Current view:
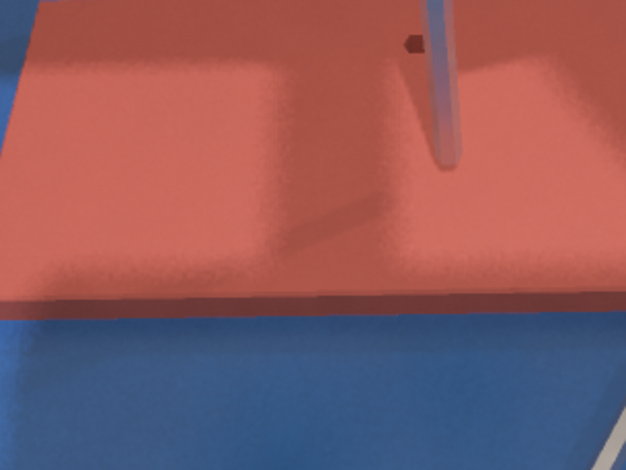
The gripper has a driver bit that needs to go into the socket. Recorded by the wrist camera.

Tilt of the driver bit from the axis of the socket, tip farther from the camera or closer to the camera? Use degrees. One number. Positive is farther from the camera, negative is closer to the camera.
1.1

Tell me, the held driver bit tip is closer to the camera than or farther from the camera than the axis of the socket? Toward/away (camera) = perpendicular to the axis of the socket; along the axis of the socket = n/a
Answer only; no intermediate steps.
Closer

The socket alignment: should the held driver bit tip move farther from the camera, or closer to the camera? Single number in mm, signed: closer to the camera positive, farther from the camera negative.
-22.1
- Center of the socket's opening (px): x=416, y=44
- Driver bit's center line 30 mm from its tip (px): x=436, y=8
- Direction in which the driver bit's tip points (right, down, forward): [0.06, 0.55, 0.84]
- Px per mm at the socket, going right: 7.1
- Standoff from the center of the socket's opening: 4.3 mm
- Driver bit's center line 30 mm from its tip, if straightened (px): x=435, y=4
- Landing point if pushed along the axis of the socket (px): x=450, y=173
